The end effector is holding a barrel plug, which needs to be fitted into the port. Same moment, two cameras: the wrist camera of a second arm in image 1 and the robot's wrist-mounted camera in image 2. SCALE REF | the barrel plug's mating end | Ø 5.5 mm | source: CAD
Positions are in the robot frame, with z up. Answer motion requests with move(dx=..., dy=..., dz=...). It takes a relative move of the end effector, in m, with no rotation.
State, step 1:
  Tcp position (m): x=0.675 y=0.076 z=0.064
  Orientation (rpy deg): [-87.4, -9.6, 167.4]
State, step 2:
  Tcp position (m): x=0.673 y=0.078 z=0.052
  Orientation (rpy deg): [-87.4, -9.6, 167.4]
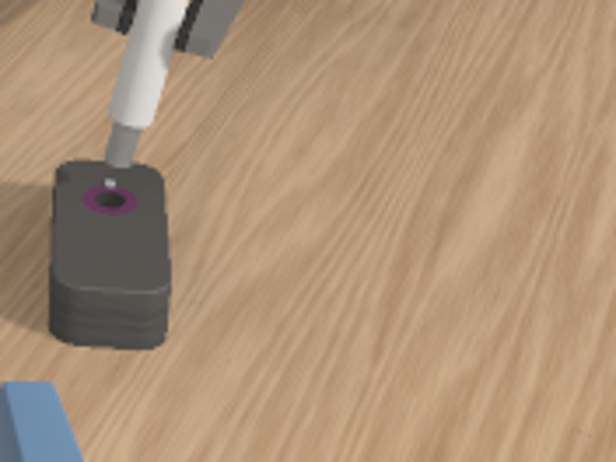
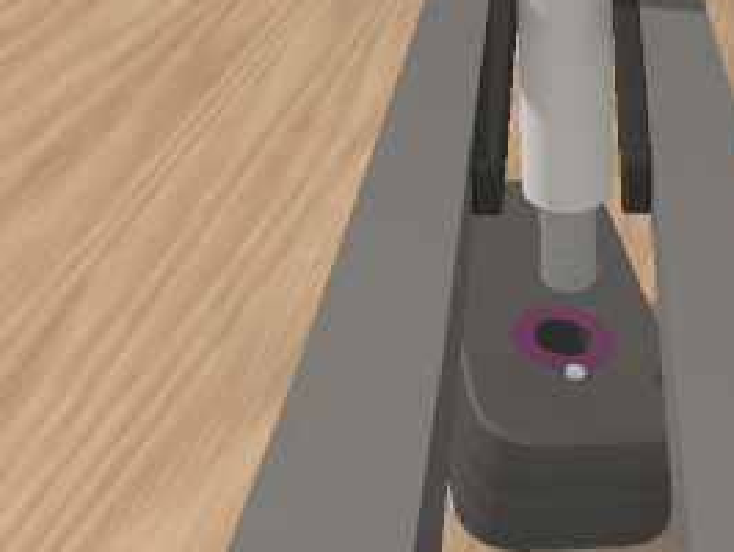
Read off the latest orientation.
[-87.4, -9.6, 167.4]

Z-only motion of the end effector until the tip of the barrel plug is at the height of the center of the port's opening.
move(dx=0.000, dy=0.000, dz=-0.008)

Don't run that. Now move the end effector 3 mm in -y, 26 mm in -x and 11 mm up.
move(dx=-0.026, dy=-0.003, dz=0.011)

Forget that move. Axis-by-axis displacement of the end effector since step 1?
x=-0.002 y=0.002 z=-0.012
